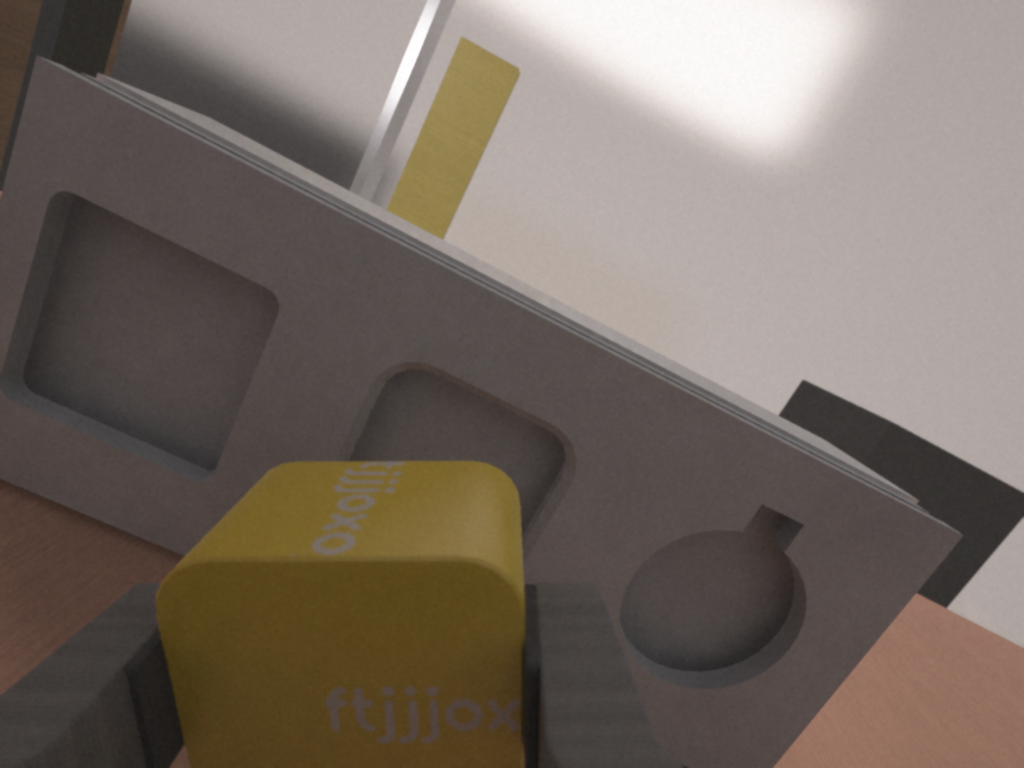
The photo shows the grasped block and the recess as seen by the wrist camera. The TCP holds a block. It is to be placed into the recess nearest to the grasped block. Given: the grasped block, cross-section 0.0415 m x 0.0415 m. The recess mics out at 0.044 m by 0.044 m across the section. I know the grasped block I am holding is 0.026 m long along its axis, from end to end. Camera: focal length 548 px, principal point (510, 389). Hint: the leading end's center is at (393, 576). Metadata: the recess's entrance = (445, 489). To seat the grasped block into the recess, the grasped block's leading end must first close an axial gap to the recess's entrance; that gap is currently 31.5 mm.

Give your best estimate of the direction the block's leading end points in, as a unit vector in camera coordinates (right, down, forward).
[-0.01, -0.28, 0.96]

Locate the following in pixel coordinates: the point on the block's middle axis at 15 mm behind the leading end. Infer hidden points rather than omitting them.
(371, 643)

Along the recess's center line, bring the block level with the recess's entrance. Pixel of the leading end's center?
(422, 491)

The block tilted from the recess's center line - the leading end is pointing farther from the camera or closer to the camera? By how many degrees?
1° closer

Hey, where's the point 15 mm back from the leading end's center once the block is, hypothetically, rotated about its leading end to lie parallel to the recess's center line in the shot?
(370, 641)

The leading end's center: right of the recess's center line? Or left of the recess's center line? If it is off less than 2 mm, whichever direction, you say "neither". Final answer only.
left

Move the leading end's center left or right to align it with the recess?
right

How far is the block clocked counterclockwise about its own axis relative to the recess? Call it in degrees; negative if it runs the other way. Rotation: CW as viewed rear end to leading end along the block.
27

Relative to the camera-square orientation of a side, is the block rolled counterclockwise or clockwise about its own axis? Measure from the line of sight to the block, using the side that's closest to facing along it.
counterclockwise

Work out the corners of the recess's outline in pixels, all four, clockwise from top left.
(394, 357), (581, 448), (489, 605), (314, 528)

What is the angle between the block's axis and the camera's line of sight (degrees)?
37

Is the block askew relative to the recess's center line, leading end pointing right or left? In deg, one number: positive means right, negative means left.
-1

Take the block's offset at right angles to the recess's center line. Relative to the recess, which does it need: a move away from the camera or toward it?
toward
